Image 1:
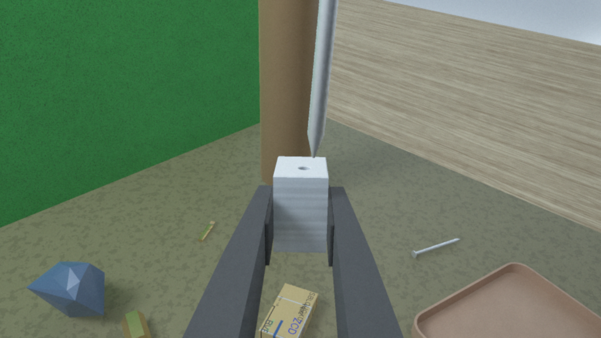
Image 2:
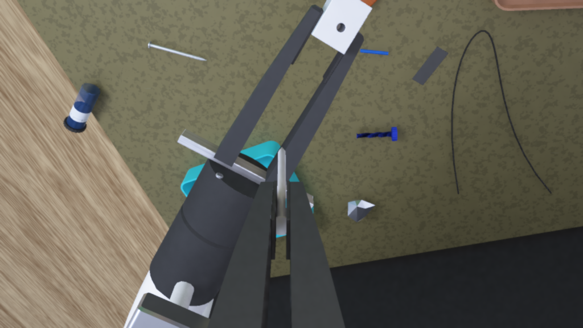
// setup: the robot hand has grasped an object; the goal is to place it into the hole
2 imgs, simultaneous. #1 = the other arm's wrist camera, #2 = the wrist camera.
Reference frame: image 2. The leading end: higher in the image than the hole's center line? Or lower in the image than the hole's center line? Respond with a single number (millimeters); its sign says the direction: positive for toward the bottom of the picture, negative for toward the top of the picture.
62.9
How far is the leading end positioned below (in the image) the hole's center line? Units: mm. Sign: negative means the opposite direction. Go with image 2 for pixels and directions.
62.9
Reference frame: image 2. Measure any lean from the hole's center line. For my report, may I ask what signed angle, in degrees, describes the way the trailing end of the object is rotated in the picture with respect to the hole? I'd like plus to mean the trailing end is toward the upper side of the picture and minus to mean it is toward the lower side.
-7°
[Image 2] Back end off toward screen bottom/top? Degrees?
Toward screen bottom, 7°
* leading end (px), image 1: [313, 157]
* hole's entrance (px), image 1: [304, 168]
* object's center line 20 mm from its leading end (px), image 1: [321, 76]
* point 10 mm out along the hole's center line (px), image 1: [304, 144]
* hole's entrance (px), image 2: [341, 27]
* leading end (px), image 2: [281, 147]
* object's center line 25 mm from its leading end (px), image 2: [281, 169]
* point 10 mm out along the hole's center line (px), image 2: [343, 28]
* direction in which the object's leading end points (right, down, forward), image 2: [-0.02, -0.46, 0.89]
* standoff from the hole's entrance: 24.8 mm
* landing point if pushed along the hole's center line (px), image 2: [282, 134]
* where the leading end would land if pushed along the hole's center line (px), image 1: [311, 248]
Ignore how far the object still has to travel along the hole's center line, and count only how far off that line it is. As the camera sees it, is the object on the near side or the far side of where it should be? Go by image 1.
the near side
